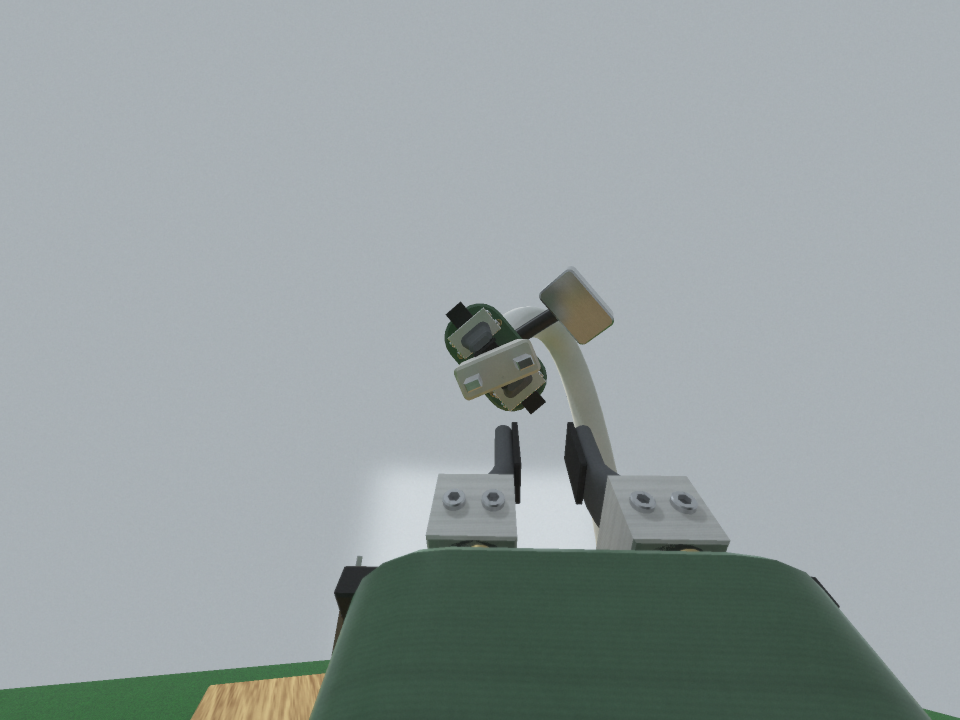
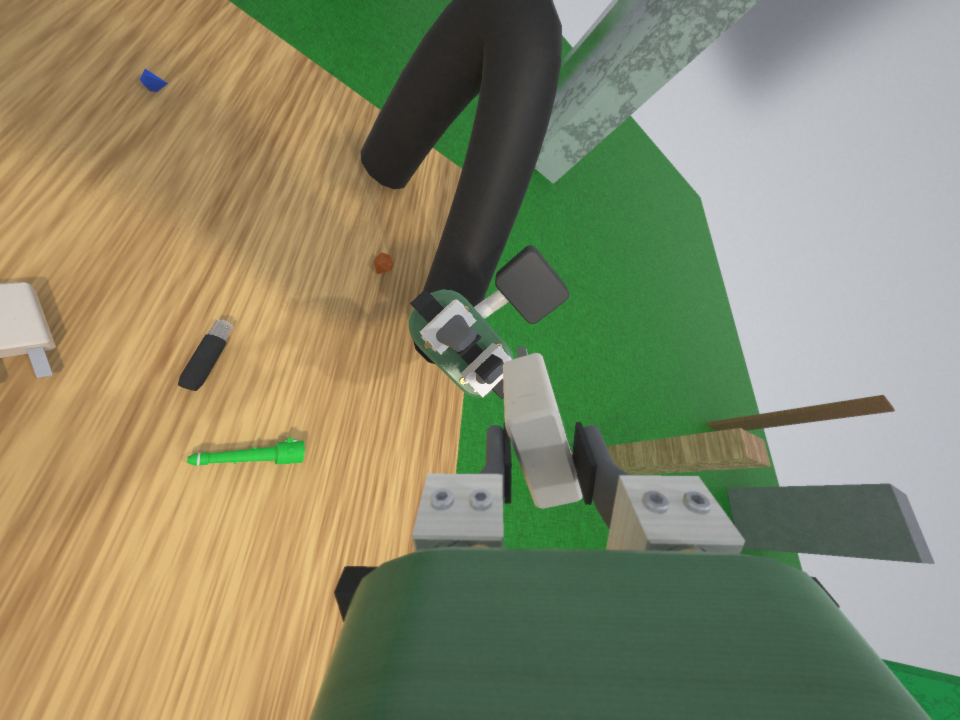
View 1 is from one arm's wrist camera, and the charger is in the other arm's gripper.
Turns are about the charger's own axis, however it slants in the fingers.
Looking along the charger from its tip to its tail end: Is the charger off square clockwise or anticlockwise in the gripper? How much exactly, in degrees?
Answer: Clockwise, 18 deg
